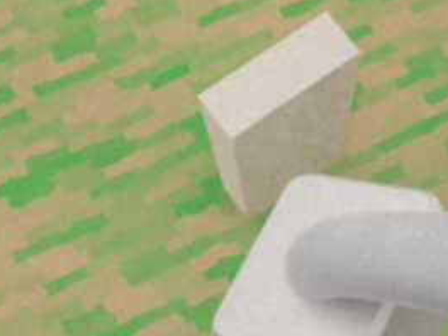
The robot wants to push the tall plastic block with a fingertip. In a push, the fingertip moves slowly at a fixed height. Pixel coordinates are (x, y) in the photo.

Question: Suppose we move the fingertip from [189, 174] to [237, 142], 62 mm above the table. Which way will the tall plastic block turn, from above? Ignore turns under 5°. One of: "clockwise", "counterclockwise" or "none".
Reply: none
